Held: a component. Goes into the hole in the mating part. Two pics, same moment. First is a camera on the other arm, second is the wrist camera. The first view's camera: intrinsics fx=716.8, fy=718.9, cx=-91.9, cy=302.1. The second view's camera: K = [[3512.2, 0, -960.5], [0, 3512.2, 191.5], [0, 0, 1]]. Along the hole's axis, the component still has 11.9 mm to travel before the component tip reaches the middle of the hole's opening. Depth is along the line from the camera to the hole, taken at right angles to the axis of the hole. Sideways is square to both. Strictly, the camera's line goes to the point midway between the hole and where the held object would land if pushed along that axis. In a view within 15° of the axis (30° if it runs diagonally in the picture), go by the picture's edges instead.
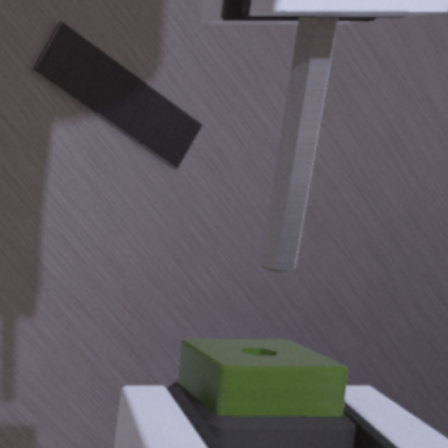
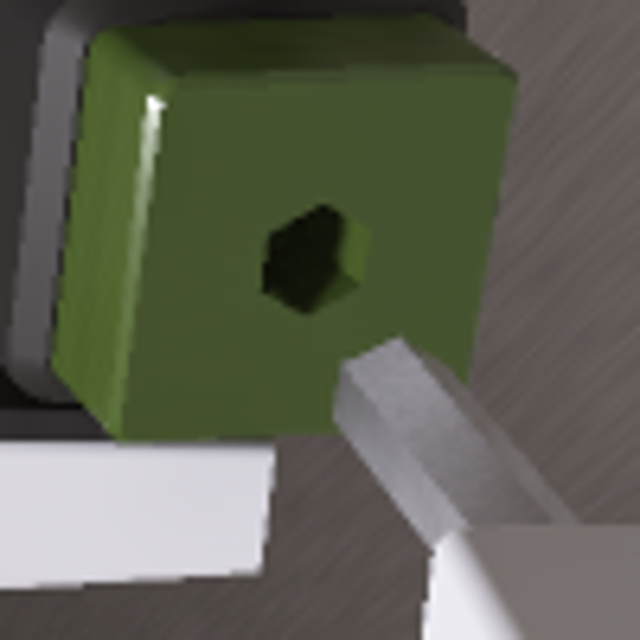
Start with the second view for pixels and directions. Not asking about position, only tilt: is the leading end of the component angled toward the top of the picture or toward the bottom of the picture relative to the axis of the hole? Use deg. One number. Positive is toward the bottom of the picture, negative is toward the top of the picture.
-5
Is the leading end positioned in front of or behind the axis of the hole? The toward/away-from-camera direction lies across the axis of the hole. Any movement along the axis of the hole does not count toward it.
in front
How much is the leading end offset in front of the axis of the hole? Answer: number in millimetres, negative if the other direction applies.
2.0
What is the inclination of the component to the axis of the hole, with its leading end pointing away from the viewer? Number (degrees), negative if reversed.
5
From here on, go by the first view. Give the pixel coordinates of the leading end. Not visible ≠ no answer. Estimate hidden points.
(277, 268)
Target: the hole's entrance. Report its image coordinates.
(258, 351)
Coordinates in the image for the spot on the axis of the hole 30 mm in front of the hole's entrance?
(279, 127)
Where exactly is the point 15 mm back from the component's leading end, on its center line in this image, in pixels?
(296, 151)
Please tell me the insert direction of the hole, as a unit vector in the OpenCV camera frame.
[0.00, 0.98, 0.18]
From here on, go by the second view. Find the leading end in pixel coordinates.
(386, 389)
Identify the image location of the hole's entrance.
(315, 260)
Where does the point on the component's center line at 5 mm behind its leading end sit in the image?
(433, 447)
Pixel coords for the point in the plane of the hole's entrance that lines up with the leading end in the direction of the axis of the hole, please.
(251, 266)
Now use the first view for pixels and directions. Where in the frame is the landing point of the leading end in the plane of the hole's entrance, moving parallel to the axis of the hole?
(269, 356)
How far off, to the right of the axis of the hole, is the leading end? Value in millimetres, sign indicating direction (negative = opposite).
1.3
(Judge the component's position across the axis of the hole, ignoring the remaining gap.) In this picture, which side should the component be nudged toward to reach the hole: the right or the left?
It should be nudged toward the left.
